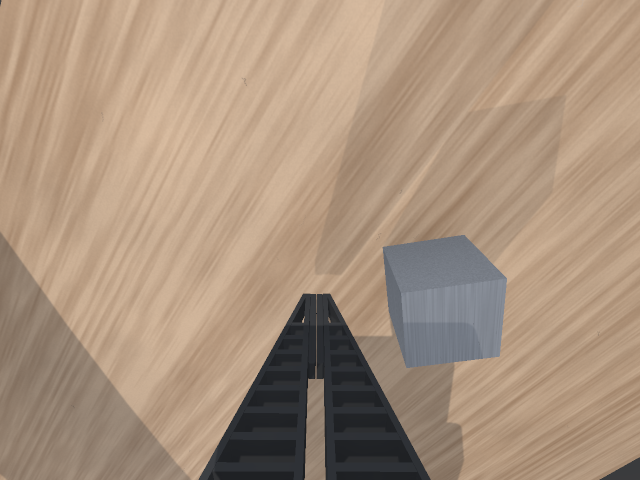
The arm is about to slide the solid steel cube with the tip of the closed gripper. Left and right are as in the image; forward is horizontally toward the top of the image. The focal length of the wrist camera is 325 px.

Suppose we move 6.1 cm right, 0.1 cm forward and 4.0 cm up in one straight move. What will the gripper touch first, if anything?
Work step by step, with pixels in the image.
Path of the gripper's tip: (316, 301) to (515, 377)
Height above the table: 0.8 cm to 4.8 cm
After 2.7 cm, a finger hits the solid steel cube at (404, 334).
Answer: The solid steel cube
